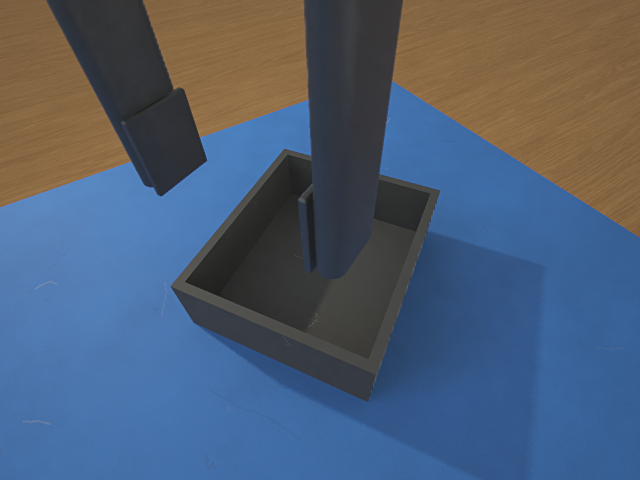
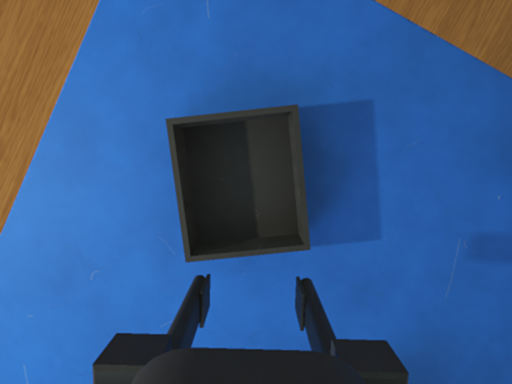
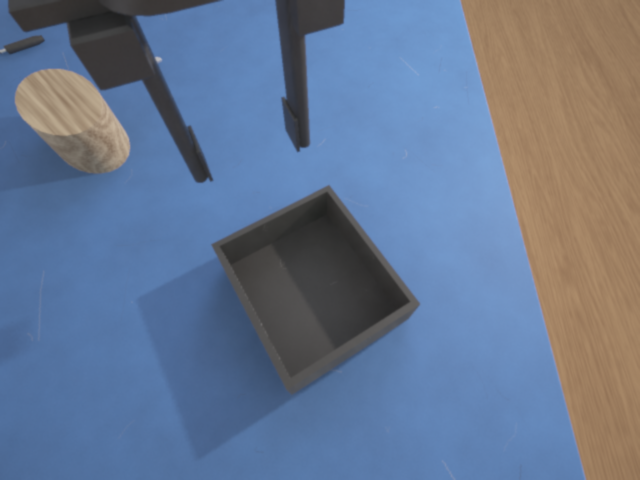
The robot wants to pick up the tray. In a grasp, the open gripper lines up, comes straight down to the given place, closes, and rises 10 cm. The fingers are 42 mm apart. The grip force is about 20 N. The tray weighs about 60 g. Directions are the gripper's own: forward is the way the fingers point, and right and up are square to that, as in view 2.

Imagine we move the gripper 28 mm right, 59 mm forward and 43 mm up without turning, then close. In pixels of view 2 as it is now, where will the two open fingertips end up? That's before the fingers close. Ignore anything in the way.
[267, 191] and [330, 192]

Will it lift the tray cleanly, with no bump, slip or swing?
No

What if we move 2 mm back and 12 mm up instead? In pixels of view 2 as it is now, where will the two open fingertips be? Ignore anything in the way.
[209, 269] and [297, 271]

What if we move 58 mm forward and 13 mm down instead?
[223, 270] and [284, 272]

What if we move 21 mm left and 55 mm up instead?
[167, 178] and [256, 180]

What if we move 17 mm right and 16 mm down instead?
[244, 320] and [328, 323]

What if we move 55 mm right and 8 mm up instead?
[322, 277] and [408, 279]

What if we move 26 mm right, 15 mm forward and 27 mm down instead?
[261, 325] and [337, 327]

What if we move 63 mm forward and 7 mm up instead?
[223, 240] and [284, 242]
